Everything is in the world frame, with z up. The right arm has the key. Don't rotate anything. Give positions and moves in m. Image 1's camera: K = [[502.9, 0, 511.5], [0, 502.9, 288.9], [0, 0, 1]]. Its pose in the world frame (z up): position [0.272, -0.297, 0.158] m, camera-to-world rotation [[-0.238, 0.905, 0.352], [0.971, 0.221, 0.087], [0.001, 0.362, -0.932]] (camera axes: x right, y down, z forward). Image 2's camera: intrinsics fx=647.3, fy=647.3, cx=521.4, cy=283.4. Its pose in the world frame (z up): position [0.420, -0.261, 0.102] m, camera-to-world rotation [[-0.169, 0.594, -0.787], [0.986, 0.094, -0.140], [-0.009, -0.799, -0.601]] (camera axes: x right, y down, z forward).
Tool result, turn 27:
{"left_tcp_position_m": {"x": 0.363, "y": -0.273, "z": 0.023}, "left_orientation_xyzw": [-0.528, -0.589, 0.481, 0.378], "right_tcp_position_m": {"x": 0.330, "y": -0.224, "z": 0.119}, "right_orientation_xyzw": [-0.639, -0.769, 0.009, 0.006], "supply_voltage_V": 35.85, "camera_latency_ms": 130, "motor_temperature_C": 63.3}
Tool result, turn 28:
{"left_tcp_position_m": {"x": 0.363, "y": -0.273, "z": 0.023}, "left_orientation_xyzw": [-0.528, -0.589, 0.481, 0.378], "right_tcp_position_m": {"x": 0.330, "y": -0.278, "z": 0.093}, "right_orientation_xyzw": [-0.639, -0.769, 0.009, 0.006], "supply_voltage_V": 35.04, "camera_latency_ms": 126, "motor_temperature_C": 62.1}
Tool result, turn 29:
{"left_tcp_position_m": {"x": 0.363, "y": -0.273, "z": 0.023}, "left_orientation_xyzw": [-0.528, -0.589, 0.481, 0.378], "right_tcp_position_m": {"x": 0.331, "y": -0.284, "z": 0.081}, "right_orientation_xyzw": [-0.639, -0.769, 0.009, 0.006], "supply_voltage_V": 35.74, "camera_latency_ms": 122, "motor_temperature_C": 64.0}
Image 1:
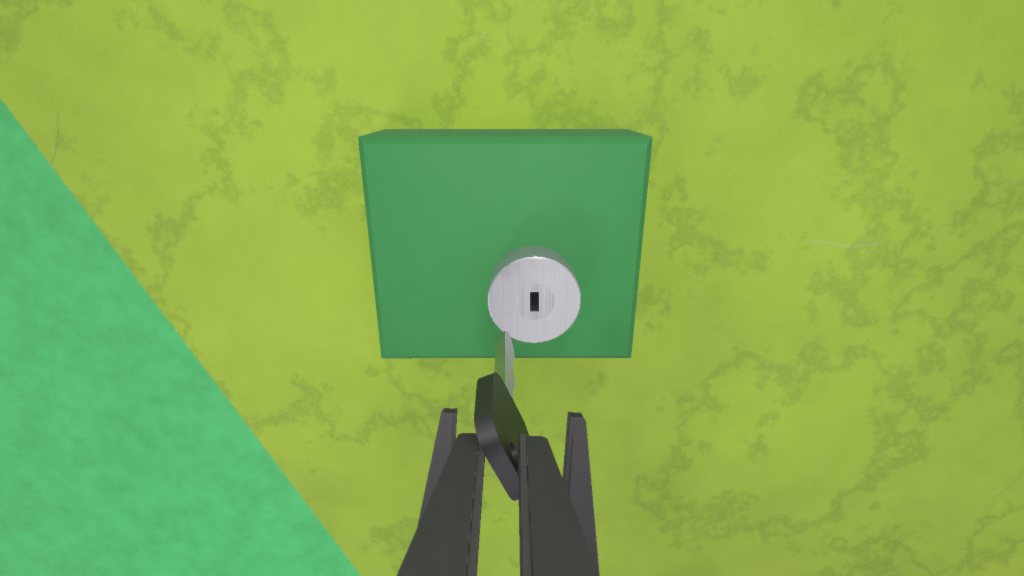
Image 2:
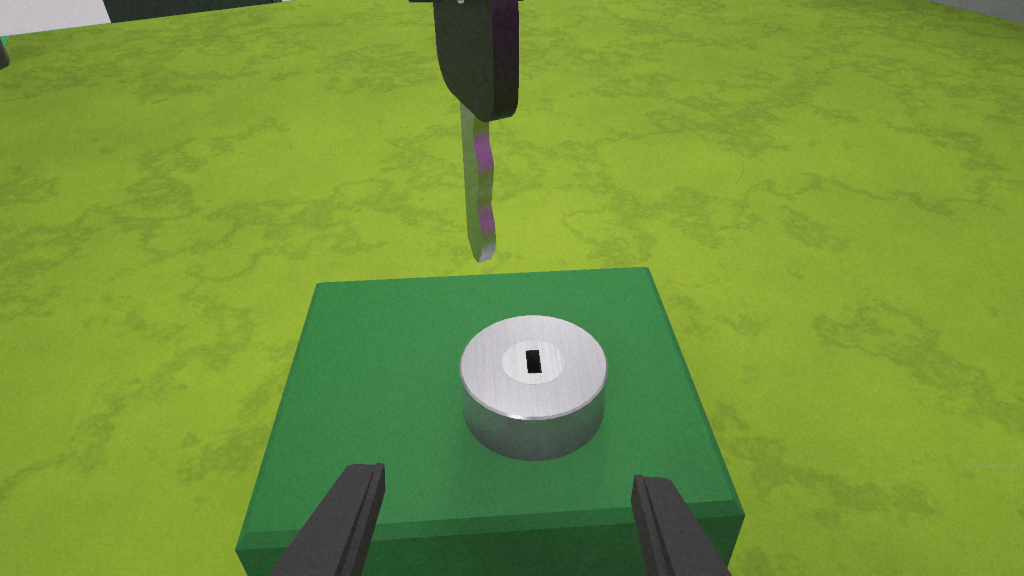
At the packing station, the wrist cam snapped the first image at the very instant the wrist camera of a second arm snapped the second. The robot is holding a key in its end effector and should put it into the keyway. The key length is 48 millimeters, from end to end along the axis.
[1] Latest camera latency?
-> 122 ms

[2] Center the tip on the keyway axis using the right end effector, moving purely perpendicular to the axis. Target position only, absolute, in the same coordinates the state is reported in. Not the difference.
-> {"x": 0.329, "y": -0.275, "z": 0.081}
